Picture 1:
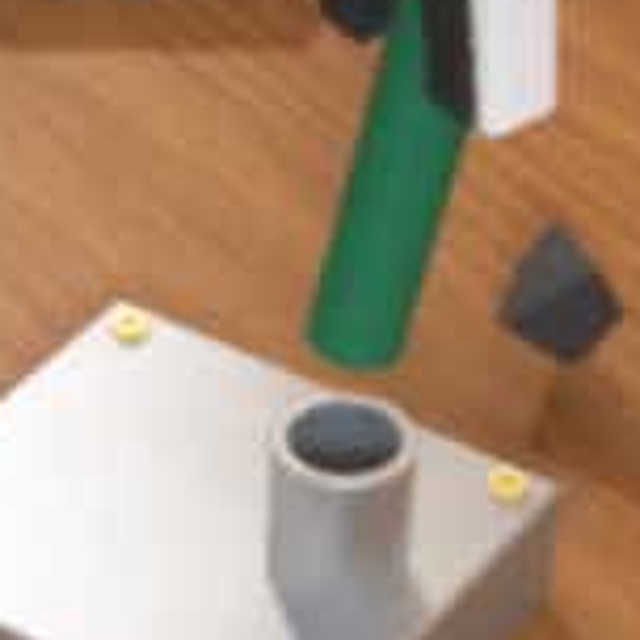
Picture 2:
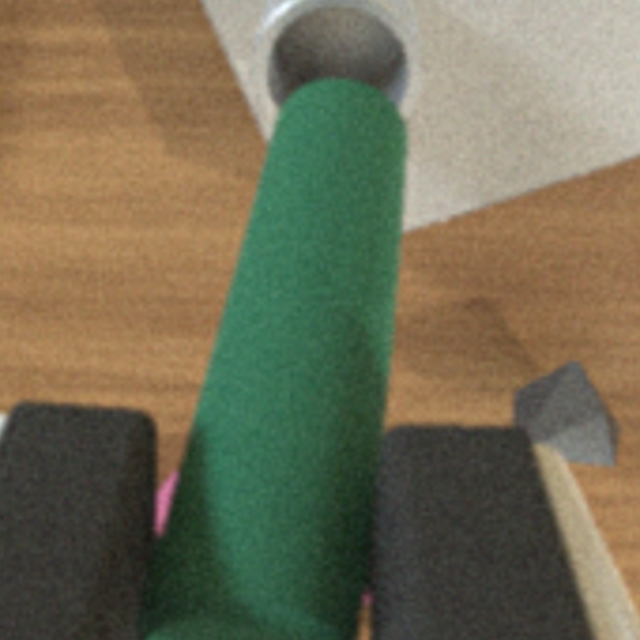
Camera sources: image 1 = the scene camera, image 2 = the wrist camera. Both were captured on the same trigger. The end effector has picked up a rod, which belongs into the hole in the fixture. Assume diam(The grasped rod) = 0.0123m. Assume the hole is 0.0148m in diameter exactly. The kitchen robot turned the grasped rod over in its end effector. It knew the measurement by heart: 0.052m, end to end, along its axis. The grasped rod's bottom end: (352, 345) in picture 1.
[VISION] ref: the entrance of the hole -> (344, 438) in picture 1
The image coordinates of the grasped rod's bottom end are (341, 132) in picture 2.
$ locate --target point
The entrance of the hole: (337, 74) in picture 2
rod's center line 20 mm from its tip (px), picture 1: (391, 207)
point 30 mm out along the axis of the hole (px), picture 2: (331, 207)
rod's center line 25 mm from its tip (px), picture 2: (309, 321)
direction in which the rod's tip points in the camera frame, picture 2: [0.21, -0.61, 0.76]
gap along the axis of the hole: 13.7 mm
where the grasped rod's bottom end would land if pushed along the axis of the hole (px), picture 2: (343, 81)
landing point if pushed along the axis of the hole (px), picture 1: (346, 433)

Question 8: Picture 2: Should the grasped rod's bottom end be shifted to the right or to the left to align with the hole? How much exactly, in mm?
0.6 mm left

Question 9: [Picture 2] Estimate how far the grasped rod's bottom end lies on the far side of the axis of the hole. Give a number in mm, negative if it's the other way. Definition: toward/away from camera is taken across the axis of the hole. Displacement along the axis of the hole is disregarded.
0.7

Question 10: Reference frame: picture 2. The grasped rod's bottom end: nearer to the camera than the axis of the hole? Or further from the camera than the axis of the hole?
further

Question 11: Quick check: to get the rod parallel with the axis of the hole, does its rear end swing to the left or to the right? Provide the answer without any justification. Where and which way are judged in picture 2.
right

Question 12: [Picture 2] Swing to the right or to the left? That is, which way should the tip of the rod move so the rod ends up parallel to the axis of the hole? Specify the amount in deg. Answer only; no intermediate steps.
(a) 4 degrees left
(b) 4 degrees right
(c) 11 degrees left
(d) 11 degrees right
a

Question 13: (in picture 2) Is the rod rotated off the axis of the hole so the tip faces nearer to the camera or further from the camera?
nearer

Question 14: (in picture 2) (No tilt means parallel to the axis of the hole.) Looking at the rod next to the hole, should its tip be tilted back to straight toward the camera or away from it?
Its tip should be tilted back away from the camera.
